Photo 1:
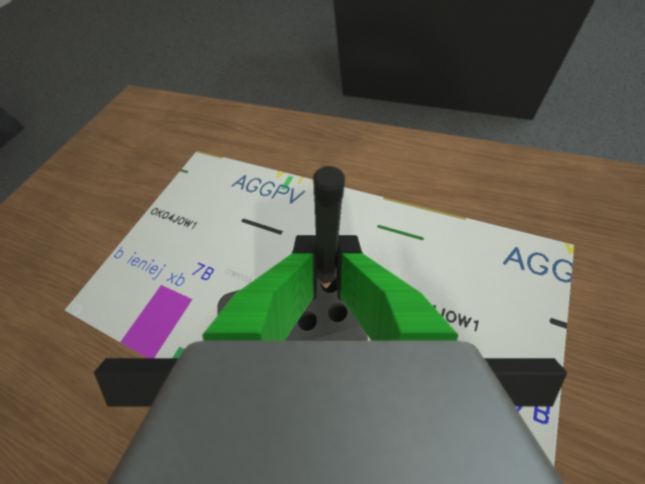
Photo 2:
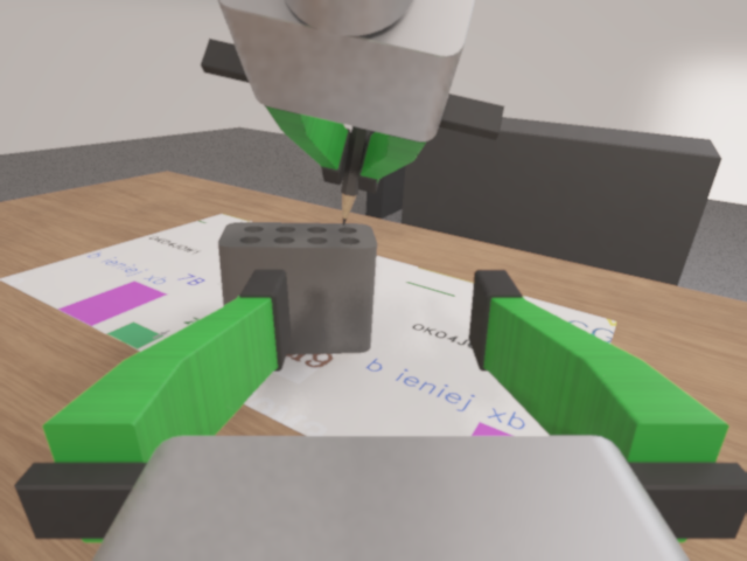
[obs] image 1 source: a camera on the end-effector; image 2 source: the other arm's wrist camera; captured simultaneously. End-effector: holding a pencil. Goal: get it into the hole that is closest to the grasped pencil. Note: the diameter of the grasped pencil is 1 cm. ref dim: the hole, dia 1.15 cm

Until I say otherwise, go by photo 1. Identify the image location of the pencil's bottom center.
(325, 288)
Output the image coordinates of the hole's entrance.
(329, 284)
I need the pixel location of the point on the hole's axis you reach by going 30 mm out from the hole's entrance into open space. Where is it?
(322, 262)
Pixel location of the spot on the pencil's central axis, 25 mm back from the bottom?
(326, 271)
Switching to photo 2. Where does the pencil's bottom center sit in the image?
(343, 225)
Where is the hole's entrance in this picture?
(347, 230)
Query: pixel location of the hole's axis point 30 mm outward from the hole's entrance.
(349, 180)
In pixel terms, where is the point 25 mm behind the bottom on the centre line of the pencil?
(350, 184)
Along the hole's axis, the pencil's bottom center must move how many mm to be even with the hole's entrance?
4.5 mm
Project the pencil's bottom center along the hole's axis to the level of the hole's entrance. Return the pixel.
(343, 232)
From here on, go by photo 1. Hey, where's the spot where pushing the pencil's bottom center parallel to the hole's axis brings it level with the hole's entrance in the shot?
(326, 290)
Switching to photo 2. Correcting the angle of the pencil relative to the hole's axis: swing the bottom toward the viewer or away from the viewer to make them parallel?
Toward
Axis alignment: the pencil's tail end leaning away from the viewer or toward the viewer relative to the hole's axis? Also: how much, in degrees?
3 degrees toward
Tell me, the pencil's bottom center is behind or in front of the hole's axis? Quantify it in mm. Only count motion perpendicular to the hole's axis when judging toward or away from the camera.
3.9 mm in front
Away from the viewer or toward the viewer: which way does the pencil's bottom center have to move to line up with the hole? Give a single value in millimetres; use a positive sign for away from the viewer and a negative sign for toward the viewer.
3.9
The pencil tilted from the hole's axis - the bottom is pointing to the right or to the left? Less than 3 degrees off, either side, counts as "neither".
Left
